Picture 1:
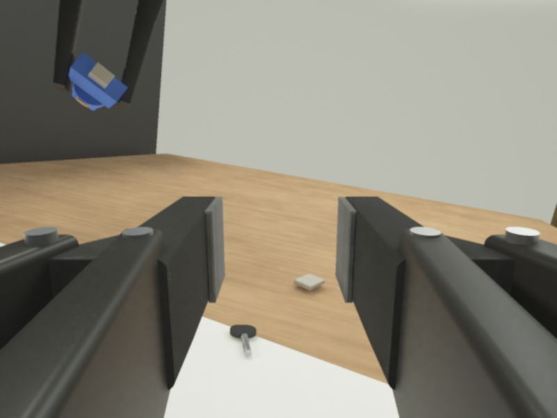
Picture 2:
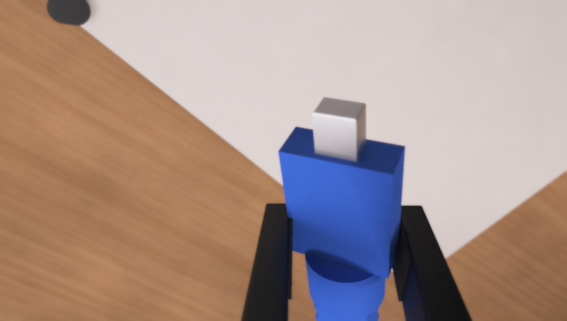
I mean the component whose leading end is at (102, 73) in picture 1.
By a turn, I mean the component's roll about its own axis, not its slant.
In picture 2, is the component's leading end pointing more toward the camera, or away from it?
Toward
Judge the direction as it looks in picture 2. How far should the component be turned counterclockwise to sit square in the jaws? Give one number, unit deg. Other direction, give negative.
23.6
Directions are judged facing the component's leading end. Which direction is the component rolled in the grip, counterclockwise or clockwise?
Clockwise
